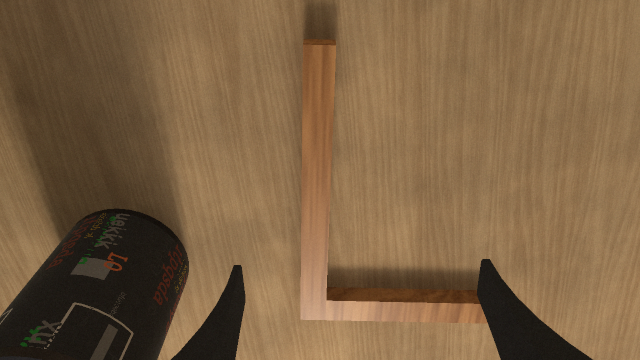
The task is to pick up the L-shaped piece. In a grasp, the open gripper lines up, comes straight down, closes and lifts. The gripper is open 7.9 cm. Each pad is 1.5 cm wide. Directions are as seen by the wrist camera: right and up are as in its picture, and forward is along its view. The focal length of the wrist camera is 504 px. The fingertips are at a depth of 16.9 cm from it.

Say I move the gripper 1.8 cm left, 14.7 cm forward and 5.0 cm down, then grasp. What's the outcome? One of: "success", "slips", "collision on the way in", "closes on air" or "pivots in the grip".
collision on the way in
